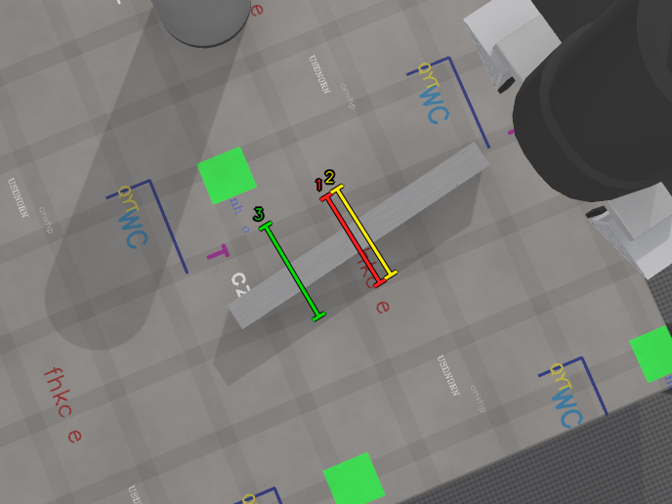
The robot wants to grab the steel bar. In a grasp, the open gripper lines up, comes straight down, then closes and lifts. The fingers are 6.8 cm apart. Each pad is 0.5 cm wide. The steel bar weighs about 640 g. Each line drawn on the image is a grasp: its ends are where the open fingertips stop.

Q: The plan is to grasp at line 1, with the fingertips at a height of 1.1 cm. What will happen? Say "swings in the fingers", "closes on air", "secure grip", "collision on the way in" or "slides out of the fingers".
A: secure grip
